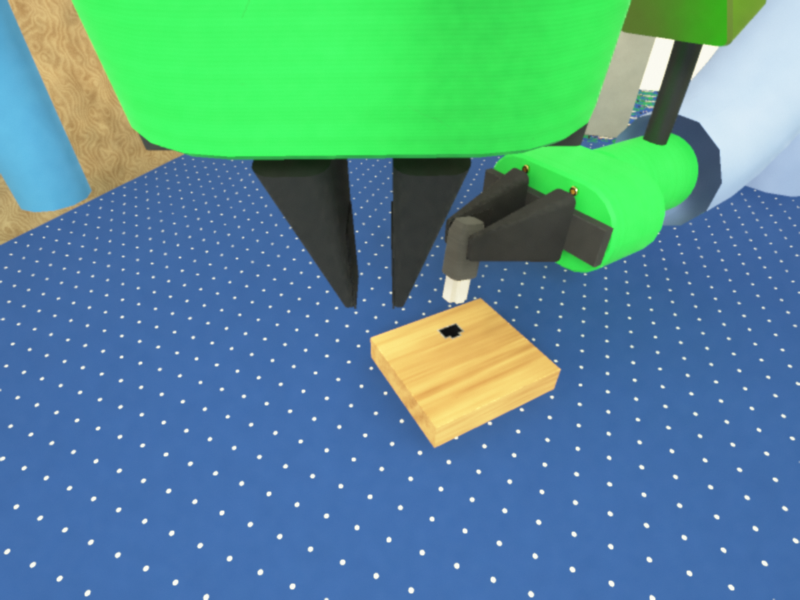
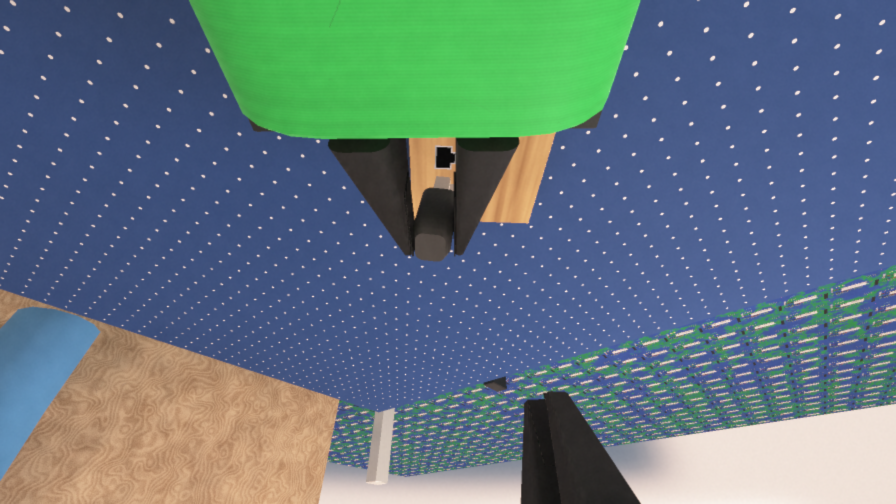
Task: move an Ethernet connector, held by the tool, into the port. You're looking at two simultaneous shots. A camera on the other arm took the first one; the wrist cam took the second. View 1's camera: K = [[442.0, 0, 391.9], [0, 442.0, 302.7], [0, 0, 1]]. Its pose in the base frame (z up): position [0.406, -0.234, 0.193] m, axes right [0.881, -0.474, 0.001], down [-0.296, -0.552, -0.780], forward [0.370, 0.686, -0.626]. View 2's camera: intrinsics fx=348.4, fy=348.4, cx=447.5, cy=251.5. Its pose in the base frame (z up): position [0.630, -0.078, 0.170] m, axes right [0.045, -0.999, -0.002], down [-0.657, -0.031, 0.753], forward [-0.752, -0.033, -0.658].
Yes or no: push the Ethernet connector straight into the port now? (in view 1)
No. Tilt the Ethernet connector's tail end 4° left and 10° to the near side, pivoting on its tip. Then push it straight in.
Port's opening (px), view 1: [450, 330]
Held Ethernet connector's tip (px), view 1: [454, 298]
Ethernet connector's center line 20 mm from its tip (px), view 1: [460, 265]
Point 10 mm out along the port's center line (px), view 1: [452, 317]
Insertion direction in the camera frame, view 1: [0.00, 0.78, 0.63]
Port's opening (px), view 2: [443, 157]
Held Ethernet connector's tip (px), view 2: [443, 187]
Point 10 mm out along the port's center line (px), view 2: [443, 169]
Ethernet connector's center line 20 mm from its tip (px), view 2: [438, 210]
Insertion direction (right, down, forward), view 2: [0.00, -0.75, 0.66]
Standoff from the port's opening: 0.0243 m
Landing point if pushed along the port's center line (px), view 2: [443, 157]
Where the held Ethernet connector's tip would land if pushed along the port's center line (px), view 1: [450, 330]
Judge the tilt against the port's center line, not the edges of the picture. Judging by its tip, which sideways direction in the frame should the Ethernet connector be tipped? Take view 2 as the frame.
Left
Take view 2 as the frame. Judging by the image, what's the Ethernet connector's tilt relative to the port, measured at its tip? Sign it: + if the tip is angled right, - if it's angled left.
6°
